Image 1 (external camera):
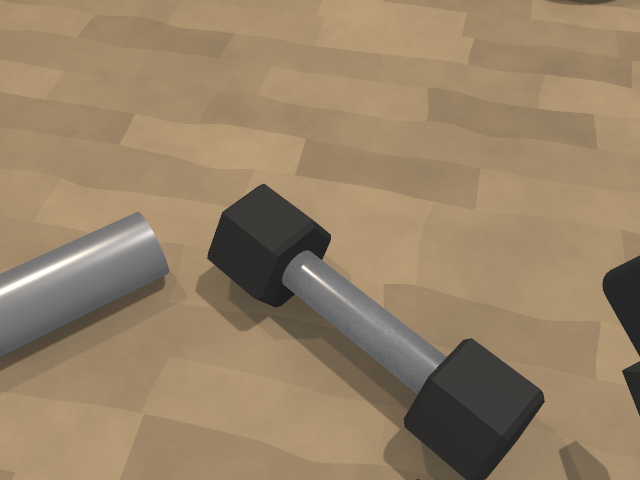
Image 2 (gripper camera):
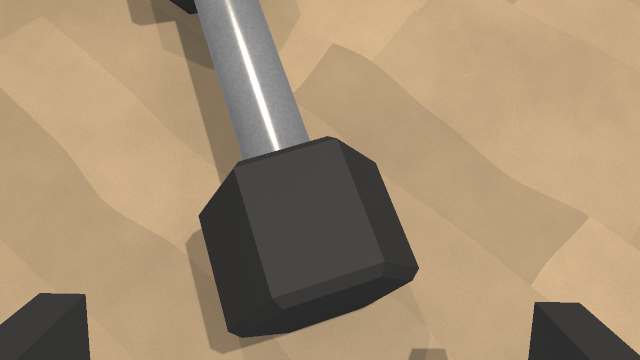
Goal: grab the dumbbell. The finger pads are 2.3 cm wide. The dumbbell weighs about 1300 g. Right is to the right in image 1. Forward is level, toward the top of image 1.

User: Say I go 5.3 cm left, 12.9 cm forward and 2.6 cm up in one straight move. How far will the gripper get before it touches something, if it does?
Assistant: All the way
